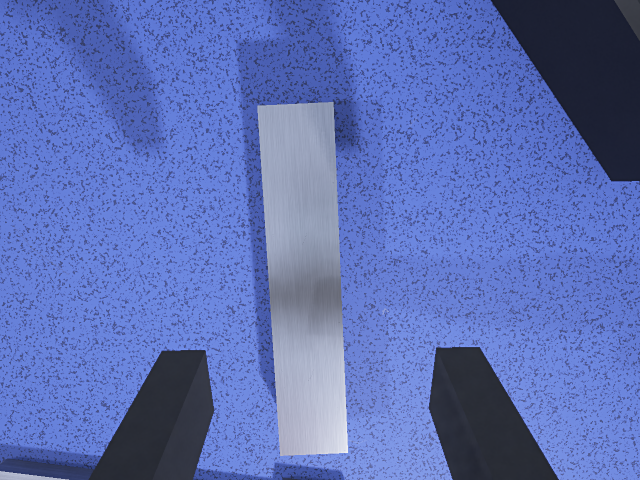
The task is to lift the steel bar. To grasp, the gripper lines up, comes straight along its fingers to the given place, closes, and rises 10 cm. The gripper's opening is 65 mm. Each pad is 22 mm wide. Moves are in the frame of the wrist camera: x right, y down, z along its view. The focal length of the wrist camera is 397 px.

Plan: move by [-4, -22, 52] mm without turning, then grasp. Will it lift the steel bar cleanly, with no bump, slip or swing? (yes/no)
yes
